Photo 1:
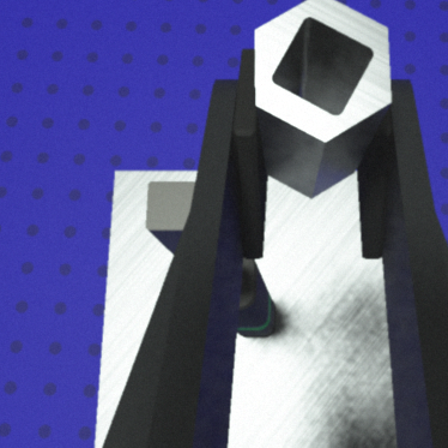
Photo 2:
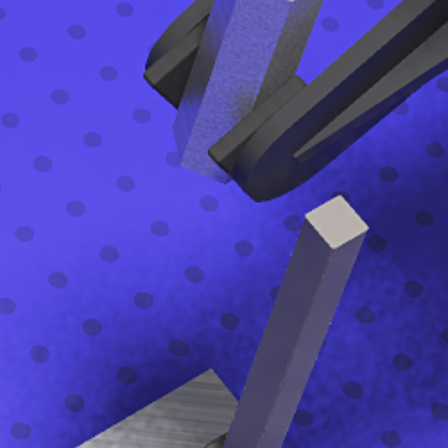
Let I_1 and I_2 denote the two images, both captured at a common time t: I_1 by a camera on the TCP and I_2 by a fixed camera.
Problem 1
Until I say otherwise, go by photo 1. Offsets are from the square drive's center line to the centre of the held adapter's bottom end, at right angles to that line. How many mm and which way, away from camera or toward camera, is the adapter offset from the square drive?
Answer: 1.0 mm away from the camera.
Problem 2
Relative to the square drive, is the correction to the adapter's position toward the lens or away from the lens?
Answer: Toward the lens
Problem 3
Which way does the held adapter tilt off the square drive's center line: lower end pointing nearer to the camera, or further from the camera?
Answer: further
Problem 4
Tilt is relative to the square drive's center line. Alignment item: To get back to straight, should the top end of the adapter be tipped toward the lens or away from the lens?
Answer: The top end should be tipped 6° away from the lens.
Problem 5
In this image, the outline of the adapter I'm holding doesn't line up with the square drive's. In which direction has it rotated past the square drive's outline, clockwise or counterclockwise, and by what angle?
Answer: Clockwise, 28°.
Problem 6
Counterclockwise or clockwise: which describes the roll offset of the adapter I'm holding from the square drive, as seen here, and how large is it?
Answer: Clockwise, 28°.
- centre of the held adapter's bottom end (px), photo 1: (310, 149)
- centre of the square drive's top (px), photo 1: (171, 205)
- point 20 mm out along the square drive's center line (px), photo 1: (139, 163)
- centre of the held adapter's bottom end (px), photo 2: (215, 147)
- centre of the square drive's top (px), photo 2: (336, 221)
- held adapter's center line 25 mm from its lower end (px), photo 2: (258, 27)
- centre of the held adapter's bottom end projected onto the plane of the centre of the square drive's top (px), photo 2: (214, 150)
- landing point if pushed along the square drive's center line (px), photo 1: (310, 151)
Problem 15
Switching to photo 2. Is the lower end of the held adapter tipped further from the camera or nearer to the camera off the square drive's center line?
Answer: nearer
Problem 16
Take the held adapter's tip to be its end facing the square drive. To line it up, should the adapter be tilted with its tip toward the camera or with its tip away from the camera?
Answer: Tilt it 6° with its tip away from the camera.
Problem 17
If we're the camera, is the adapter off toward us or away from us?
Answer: away from us
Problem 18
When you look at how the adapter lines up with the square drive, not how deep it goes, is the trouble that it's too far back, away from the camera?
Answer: Yes
